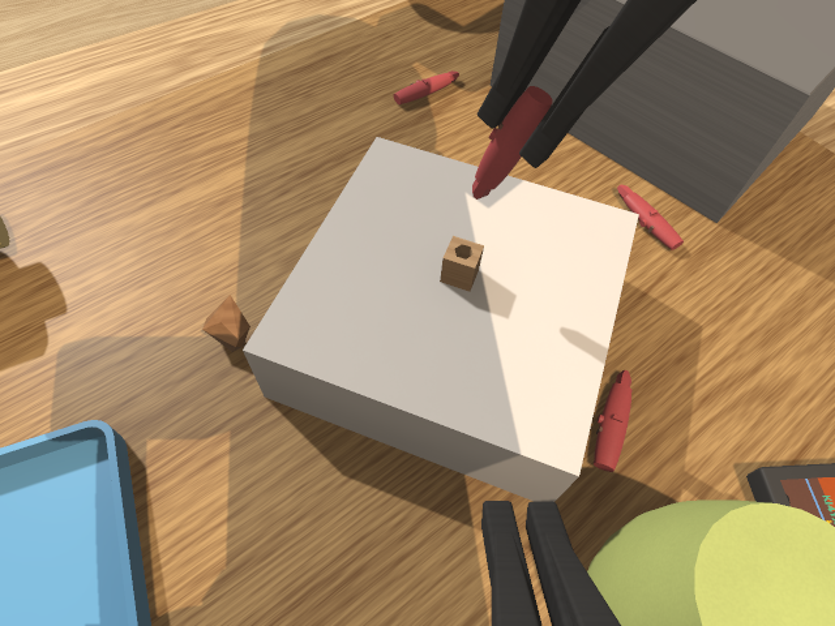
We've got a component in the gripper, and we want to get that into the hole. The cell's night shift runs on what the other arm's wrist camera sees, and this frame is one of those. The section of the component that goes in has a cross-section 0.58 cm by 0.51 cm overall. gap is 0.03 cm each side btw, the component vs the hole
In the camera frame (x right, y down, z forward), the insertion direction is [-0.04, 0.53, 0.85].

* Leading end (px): [476, 196]
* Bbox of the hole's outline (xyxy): [454, 244, 472, 259]
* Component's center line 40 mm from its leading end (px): [537, 99]
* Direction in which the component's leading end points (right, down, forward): [-0.30, 0.44, 0.85]
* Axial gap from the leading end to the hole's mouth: 21.0 mm
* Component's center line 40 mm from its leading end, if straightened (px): [496, 85]
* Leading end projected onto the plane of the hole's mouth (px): [468, 239]

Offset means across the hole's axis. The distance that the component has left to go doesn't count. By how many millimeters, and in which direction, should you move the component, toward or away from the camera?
5.9 mm toward the camera

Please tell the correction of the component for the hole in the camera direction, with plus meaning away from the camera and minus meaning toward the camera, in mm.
-5.9 mm

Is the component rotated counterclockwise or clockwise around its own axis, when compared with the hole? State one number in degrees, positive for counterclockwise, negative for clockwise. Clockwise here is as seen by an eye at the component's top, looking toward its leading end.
-6
